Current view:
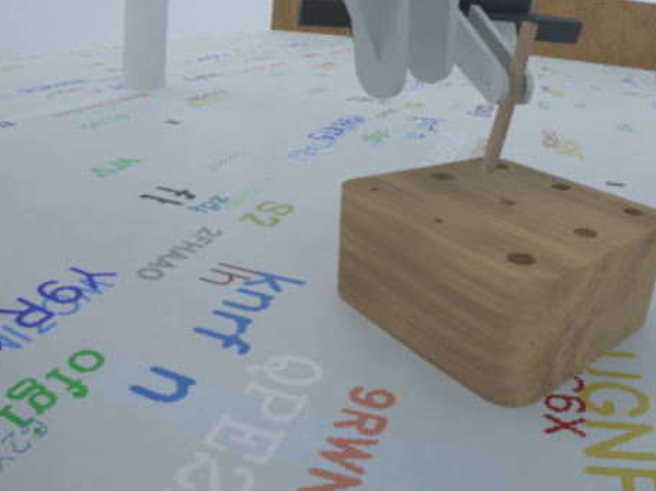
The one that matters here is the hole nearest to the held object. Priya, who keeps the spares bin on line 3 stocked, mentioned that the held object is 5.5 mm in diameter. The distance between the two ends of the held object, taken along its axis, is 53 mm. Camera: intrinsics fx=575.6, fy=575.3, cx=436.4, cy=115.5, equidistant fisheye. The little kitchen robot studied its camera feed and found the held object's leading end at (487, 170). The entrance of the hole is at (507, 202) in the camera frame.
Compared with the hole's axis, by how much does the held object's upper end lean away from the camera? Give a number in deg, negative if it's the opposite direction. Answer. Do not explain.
6
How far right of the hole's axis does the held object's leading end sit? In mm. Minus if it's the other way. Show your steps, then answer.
Bottom at (487, 170), hole at (507, 202)
Gap along the axis ≈ 10.8 mm
Pushed straight in, it lands at (483, 200)
Its miss has a component of 23.4 px left
Scale that way ≈ 2.85 px/mm
Offset = 23.4 / 2.85 = 8.2 mm
=> -8.2
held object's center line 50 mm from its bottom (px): (528, 31)
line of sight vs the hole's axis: 71 degrees
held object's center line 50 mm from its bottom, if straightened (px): (503, 25)
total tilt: 12 degrees
